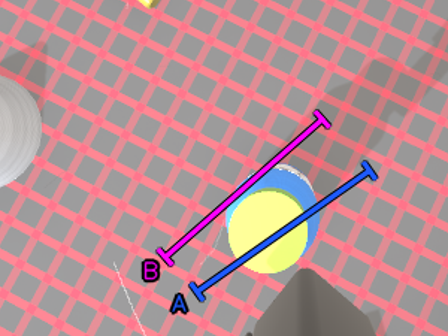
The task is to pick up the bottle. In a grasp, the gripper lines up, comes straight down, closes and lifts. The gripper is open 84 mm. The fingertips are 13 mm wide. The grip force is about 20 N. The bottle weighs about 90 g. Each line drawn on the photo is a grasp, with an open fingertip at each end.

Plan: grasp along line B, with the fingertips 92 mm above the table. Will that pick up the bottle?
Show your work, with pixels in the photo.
Open fingertips: (165, 257) and (322, 119)
Way in: clear.
The fingers overlap it by 26 mm from their tips.
They meet a corner or a slope.
That's too steep for friction to hold.
Answer: No.
